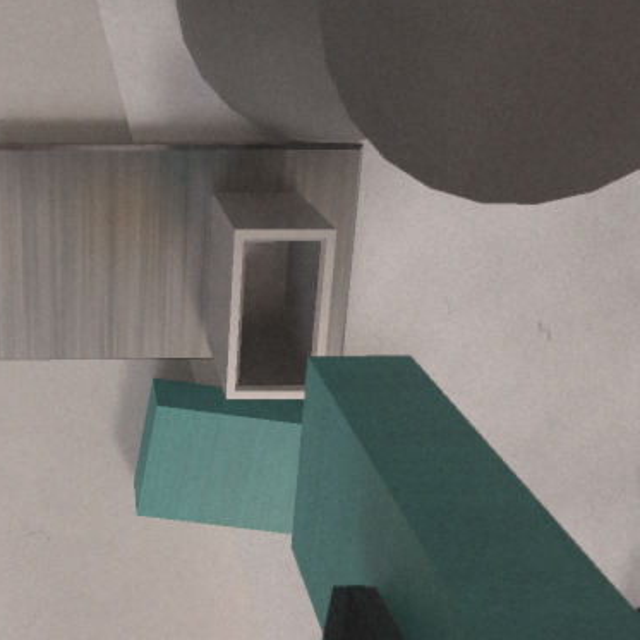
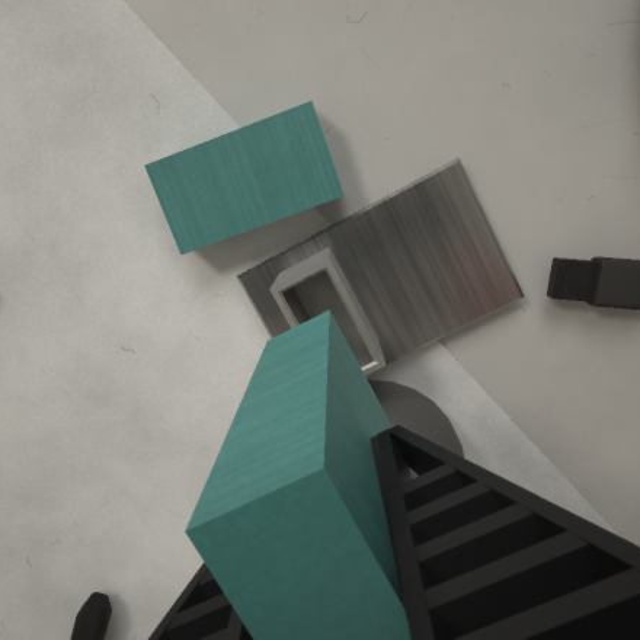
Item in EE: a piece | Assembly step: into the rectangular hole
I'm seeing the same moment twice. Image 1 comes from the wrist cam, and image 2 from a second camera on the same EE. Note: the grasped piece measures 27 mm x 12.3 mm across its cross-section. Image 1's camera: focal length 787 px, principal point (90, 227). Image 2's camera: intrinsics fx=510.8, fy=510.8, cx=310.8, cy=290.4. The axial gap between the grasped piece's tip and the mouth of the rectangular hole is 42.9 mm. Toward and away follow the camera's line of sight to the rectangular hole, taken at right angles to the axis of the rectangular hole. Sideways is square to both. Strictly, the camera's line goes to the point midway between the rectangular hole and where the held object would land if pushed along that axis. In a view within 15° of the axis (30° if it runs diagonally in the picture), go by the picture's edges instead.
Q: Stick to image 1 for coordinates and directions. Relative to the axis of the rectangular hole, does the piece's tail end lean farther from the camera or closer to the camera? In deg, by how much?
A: 0°

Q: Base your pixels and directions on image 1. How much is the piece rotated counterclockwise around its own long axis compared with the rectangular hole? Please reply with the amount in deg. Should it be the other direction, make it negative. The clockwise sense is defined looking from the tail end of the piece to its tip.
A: 0
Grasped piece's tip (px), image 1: (348, 455)
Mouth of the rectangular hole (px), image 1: (279, 317)
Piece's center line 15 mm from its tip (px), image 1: (394, 536)
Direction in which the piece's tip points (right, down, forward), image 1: [-0.01, -0.29, 0.96]
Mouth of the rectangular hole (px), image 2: (328, 327)
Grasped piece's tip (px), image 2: (334, 390)
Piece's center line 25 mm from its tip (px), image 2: (334, 467)
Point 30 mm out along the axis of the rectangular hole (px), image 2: (327, 368)
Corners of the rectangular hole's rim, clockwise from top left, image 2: (281, 293), (325, 270), (374, 362), (331, 383)
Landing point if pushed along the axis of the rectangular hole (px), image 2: (333, 326)
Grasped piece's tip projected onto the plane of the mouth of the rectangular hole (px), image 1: (272, 316)
